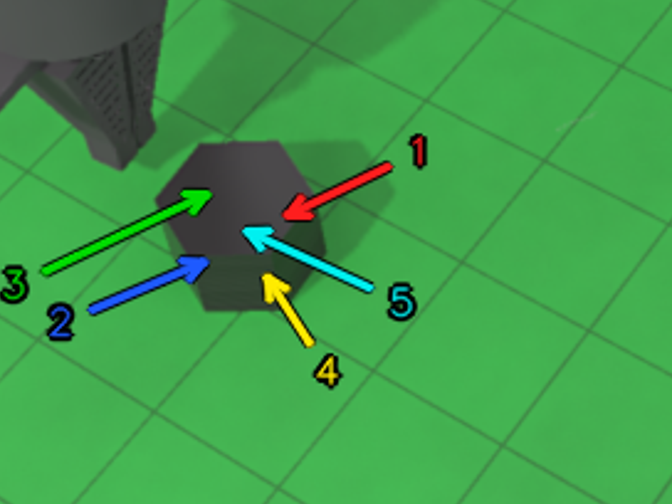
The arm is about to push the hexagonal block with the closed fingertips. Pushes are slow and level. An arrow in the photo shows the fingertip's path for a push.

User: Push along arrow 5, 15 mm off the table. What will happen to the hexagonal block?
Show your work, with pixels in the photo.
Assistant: The push goes from (369, 287) to (247, 231).
In the photo, it goes mostly left.
The center of mass is at (242, 226).
The push's line passes through the center of mass.
Pushing left, through the center of mass, slides it with almost no turn.
Answer: It slides along with almost no turn.
